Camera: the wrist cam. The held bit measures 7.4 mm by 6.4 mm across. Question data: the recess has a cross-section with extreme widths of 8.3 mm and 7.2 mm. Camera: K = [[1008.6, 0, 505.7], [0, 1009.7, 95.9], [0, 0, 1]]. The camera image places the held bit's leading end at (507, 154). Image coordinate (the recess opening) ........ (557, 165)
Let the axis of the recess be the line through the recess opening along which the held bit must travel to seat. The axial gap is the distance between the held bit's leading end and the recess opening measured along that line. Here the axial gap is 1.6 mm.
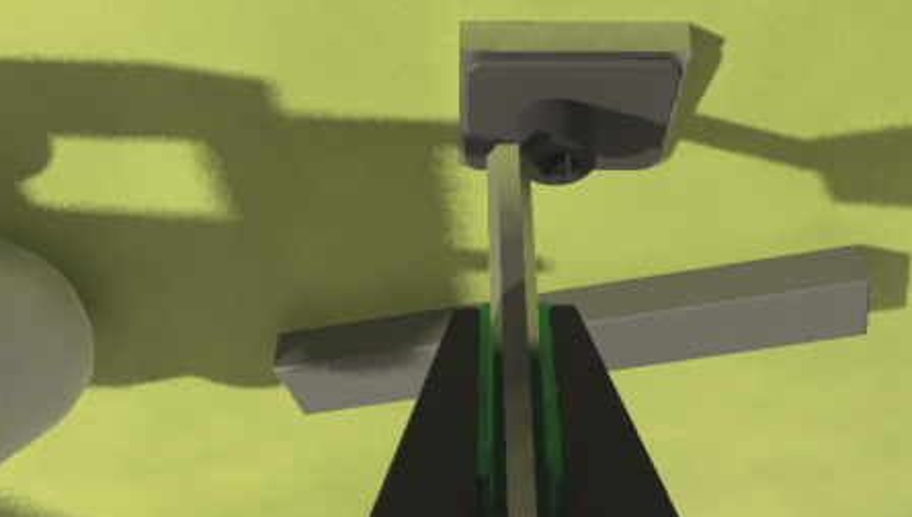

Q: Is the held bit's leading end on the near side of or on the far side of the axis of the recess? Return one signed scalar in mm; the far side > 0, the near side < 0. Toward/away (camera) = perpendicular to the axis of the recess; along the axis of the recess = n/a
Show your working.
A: Tip at (507, 154), recess at (557, 165)
Gap along the axis ≈ 1.6 mm
Pushed straight in, it lands at (507, 147)
Its miss has a component of 20.7 px to the near side
Scale that way ≈ 3.21 px/mm
Offset = 20.7 / 3.21 = 6.4 mm
Answer: -6.4
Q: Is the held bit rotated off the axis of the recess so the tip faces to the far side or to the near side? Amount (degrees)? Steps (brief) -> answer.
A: If it were straight, the held bit would be seen about 55° from end-on
It's seen about 50° from end-on
Its rear end leans 55 - 50 = 5° to the near side, so its tip points to the far side
Answer: 5° to the far side
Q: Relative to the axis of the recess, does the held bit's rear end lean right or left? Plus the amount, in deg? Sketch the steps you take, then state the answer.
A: Tip at (507, 154)
50 mm back along its center line: (518, 429)
If it were straight, that would be at (518, 440)
The difference has a component of 1.9 px right
At about 7.03 px/mm, that's 1.9 / 7.03 = 0.3 mm
Its rear end leans asin(0.3 / 50) = 0° that way
Answer: 0°
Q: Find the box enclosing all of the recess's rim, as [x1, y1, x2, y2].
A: [535, 154, 578, 176]
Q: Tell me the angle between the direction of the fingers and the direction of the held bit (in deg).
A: 26
